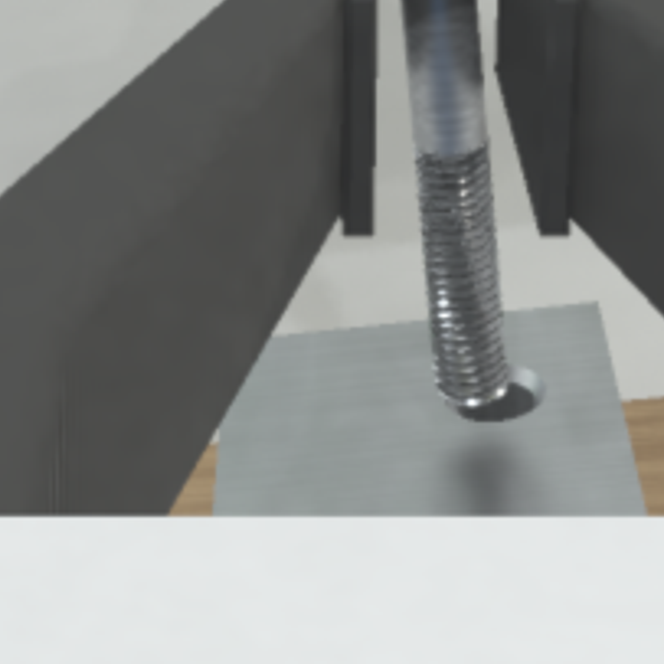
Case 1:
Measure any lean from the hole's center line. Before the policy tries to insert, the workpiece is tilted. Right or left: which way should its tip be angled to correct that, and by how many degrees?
Right, 2 degrees
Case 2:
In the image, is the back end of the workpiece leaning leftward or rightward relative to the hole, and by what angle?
Rightward, 2°
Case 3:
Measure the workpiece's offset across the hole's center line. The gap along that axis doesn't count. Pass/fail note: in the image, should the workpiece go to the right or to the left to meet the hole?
To the right
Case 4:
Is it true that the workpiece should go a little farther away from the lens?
Yes
